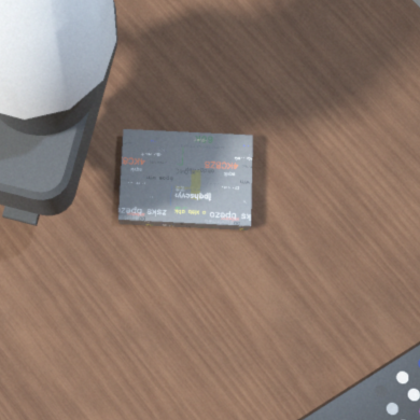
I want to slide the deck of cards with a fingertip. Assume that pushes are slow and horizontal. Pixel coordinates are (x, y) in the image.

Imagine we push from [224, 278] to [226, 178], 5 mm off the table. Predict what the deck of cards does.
It slides, and turns counterclockwise by about 35° (seen from above).

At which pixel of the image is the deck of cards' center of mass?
[185, 179]

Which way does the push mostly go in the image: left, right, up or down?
up
